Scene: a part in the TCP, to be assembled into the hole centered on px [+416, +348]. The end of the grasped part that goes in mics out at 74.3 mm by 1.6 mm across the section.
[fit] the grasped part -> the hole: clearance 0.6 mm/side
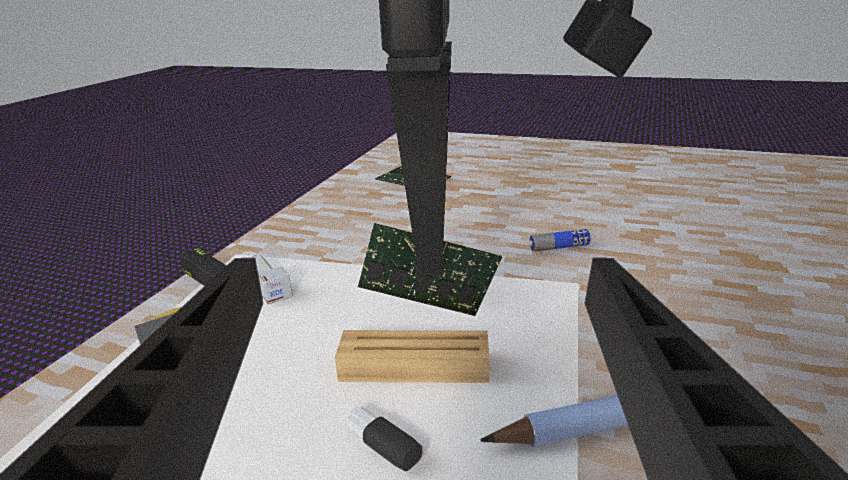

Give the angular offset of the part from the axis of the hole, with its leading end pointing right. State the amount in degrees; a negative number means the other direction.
-16

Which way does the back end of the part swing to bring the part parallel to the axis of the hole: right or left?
Left

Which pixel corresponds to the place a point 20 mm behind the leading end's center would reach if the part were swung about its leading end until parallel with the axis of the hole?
[415, 272]

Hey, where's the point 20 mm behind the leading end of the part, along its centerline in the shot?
[425, 277]

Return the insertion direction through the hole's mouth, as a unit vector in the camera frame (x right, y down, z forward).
[0.04, 0.90, 0.44]

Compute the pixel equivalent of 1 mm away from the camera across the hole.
1.0

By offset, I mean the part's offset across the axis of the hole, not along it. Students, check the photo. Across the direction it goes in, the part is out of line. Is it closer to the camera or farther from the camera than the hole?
Farther

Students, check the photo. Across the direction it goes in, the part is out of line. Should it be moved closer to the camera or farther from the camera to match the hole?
Closer

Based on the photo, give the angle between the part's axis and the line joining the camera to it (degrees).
47°

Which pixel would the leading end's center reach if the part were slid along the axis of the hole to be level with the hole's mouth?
[418, 332]

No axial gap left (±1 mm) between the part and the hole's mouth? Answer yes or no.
No

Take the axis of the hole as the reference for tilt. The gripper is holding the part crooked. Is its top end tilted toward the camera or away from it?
toward

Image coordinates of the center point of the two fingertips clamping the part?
[430, 268]

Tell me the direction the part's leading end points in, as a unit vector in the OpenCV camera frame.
[-0.25, 0.75, 0.61]
